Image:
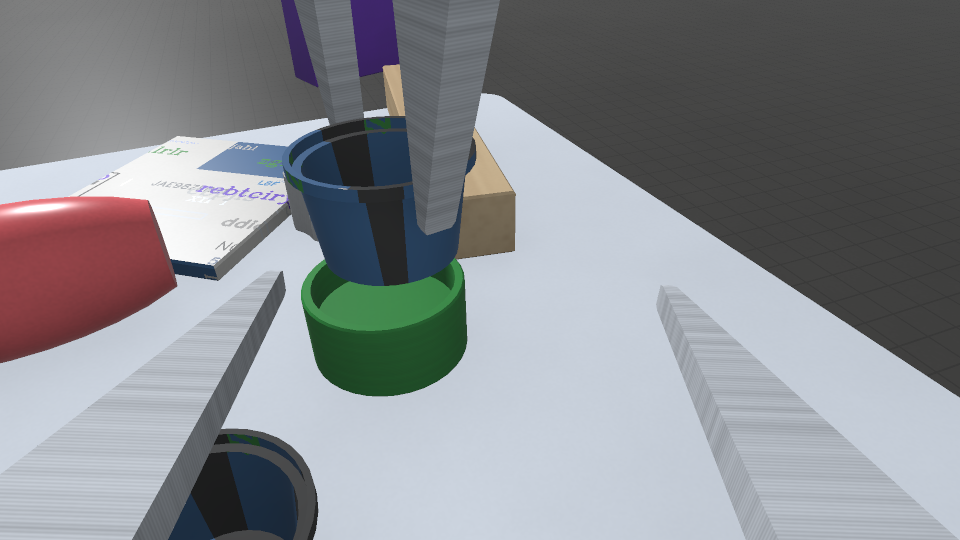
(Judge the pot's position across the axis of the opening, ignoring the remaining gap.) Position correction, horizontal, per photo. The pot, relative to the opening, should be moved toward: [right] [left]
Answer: Left
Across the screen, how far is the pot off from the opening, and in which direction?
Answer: 2 mm to the right
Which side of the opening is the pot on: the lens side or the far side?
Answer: the lens side
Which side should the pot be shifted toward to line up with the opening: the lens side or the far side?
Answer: the far side
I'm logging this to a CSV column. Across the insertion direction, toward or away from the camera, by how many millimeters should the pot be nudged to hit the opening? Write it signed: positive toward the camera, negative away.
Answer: -10
